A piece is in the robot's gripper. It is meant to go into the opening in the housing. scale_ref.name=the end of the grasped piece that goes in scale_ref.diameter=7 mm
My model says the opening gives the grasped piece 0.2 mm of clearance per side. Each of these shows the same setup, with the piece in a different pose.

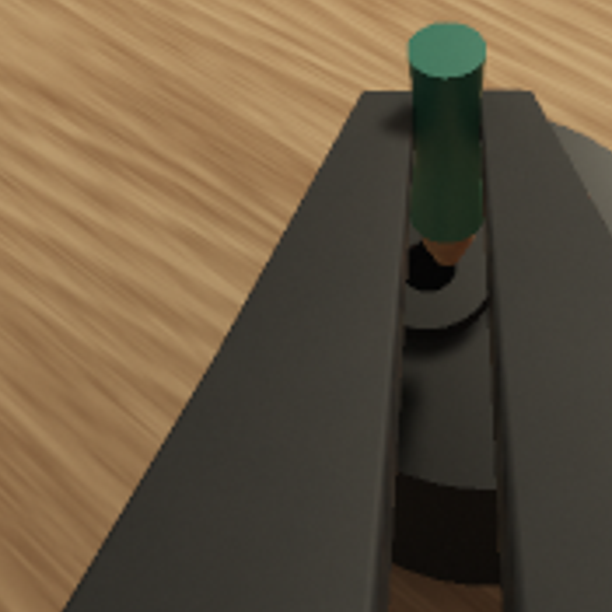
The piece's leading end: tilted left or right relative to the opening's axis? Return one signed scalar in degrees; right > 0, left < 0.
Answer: 0.3
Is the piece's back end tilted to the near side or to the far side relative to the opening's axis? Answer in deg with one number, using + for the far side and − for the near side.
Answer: 2.9
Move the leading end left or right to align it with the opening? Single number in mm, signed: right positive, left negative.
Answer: -3

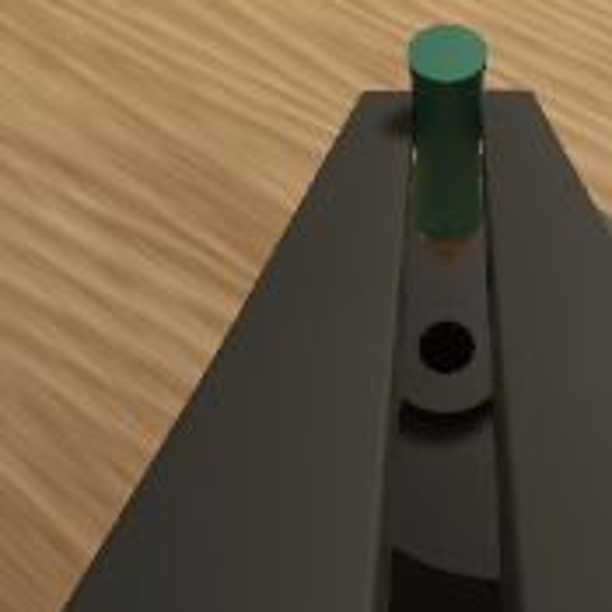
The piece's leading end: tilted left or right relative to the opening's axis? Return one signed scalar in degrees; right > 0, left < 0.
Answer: 0.0
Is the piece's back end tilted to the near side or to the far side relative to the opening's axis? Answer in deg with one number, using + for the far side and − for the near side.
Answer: 0.0
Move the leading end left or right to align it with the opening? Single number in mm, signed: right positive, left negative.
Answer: 0

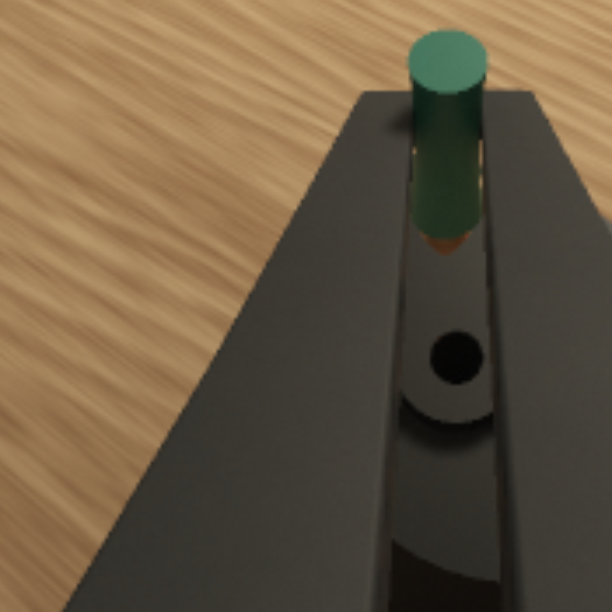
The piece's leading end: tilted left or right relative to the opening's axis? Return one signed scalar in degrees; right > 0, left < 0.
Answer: -0.3
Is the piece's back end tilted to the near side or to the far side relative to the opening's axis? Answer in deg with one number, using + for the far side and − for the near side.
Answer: -0.6
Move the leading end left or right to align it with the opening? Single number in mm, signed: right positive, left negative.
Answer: 2

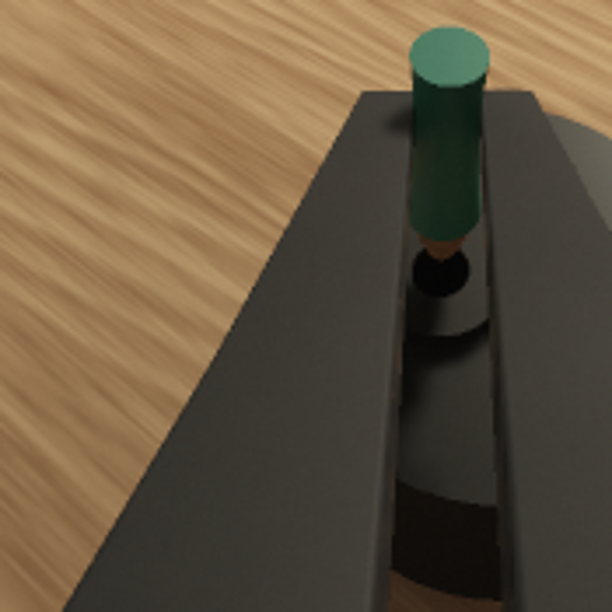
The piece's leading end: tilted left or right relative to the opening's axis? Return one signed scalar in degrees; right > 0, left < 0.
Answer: -1.8
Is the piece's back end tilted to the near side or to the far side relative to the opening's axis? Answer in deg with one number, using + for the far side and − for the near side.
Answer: 0.6
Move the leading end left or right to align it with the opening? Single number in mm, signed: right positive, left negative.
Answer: 0

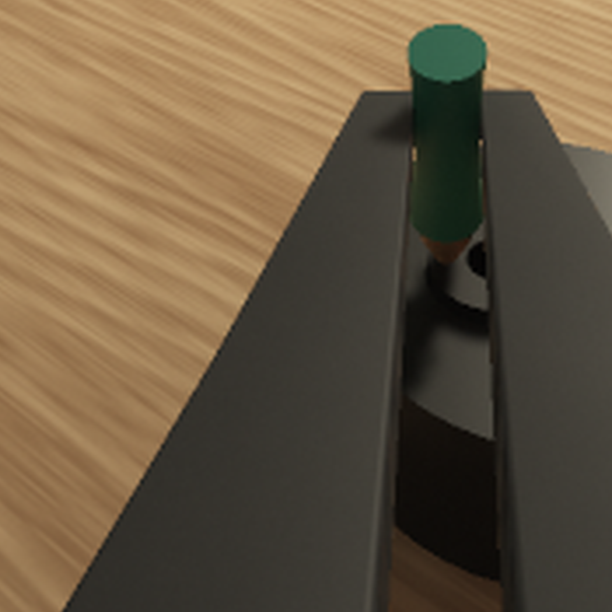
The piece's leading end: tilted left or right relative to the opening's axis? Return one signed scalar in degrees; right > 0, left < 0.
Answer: 2.1
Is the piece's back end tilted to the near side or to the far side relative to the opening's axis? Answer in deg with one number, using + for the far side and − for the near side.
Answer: -11.6
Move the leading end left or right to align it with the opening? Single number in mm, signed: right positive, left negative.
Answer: 6

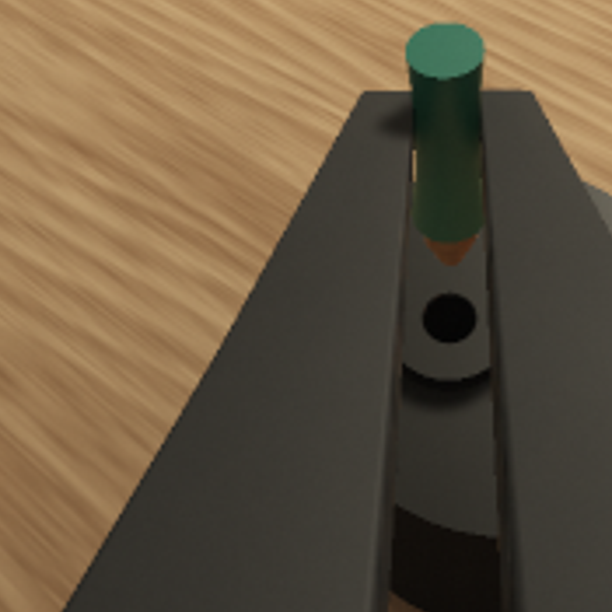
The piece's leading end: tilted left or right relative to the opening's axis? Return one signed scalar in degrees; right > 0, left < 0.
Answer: 1.5
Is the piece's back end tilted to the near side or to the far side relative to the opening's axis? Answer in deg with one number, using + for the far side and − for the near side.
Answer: 1.8
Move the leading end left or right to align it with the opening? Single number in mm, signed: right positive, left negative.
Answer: 0
